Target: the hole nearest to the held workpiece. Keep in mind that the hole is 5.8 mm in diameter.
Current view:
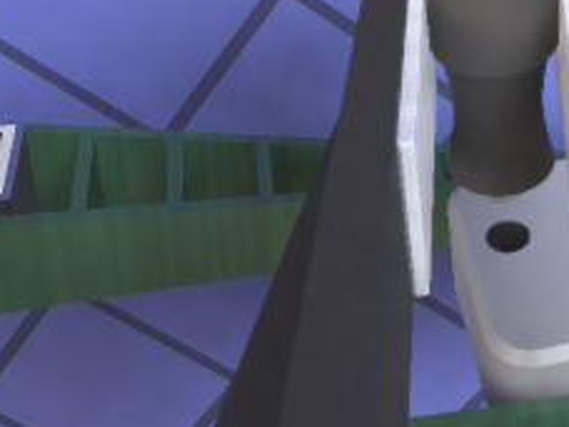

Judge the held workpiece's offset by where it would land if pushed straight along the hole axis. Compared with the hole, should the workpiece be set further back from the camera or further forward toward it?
Further back
